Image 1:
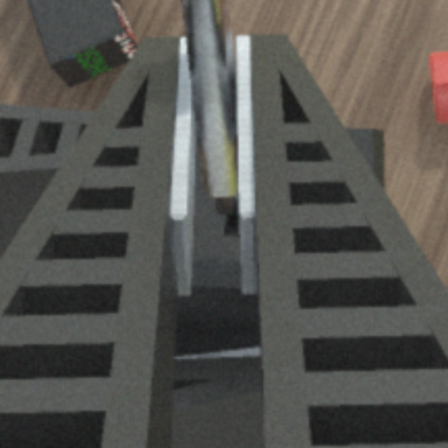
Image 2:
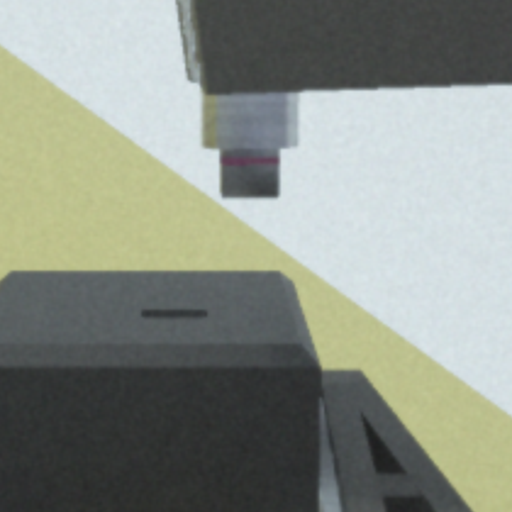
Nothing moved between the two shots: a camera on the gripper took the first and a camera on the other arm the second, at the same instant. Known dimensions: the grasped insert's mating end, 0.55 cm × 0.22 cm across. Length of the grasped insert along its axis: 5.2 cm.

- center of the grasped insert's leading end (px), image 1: (227, 197)
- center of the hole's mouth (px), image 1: (236, 218)
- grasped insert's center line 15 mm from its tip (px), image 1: (216, 104)
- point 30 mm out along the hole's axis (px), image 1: (226, 40)
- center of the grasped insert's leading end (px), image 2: (249, 196)
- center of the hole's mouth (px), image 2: (173, 313)
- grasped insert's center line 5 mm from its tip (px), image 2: (249, 143)
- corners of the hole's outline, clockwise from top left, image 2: (141, 309), (206, 309), (207, 317), (140, 317)
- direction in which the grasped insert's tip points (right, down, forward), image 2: [0.02, 0.98, 0.21]
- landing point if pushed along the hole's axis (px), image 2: (249, 313)
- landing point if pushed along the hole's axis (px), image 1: (231, 261)
